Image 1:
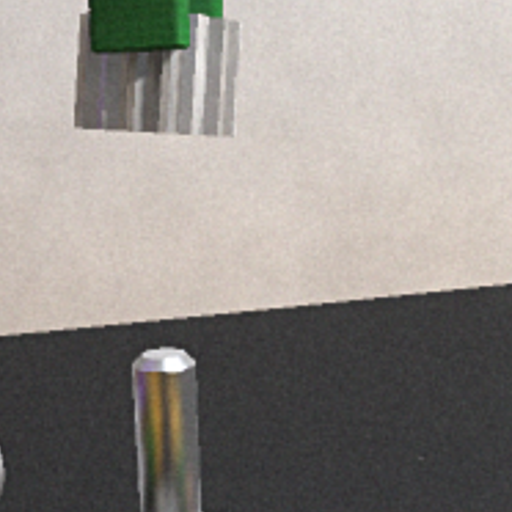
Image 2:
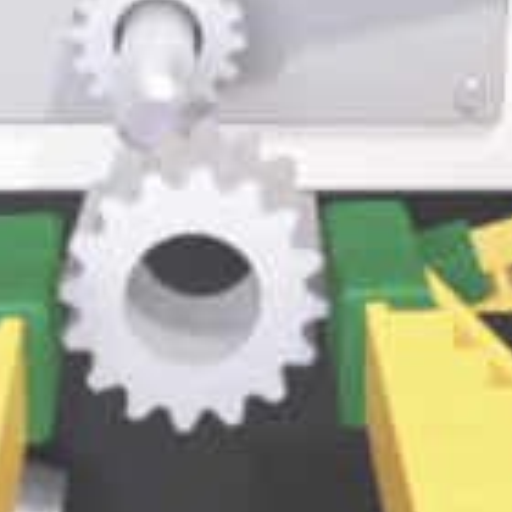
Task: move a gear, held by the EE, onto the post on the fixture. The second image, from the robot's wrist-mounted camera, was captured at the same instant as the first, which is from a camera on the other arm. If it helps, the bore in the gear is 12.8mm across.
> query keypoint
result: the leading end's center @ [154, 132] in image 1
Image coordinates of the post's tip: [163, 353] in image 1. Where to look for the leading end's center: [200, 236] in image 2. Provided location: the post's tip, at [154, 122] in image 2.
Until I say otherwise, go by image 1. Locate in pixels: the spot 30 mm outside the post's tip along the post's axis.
[154, 170]
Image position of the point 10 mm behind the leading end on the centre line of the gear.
[158, 67]
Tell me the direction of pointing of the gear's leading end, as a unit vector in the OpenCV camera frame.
[-0.06, 0.99, 0.15]
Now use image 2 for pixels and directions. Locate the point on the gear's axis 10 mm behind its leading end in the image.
[196, 271]
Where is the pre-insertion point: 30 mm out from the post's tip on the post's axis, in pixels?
[151, 225]
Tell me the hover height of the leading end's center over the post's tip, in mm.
36.3
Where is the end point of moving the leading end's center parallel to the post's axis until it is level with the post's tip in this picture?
[196, 110]
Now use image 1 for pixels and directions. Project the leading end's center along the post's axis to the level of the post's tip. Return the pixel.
[165, 361]
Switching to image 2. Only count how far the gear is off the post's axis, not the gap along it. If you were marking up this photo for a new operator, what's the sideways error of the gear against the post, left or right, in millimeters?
Right, 5.1 mm
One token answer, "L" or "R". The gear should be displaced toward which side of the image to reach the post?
L
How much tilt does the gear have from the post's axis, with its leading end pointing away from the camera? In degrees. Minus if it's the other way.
+5
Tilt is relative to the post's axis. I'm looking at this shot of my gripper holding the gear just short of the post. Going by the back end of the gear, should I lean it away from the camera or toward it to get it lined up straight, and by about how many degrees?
Away from the camera, 5°
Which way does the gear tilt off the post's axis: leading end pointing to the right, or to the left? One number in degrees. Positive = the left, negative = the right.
-3
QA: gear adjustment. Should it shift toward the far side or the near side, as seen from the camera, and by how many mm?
Far side, 1.6 mm
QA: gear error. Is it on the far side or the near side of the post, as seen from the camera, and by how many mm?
Near side, 1.6 mm
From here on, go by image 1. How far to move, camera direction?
5.3 mm away from the camera.
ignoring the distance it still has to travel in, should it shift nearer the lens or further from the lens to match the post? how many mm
further from the lens, 5.3 mm
